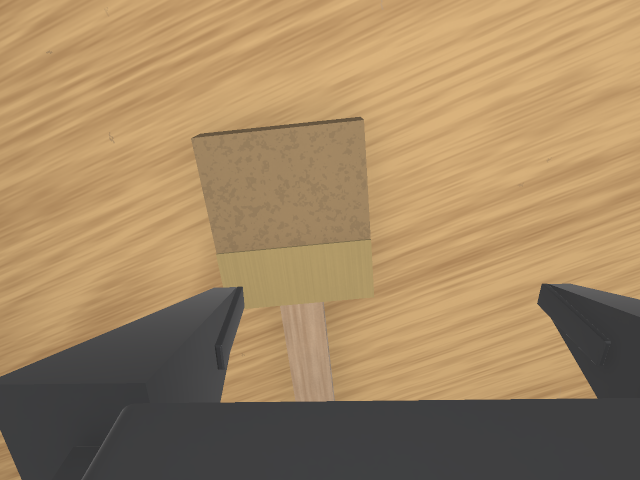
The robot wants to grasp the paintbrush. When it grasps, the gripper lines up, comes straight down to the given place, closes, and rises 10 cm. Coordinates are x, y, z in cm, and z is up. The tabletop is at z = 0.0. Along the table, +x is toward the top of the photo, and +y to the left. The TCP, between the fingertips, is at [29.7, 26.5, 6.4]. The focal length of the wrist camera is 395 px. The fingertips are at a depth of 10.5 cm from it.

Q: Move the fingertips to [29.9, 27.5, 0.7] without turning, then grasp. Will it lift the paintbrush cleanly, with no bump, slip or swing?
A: No.

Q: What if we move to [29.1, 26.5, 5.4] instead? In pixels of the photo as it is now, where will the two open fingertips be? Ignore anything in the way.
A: [251, 295] and [516, 293]

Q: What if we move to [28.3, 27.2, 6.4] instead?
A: [221, 340] and [501, 337]
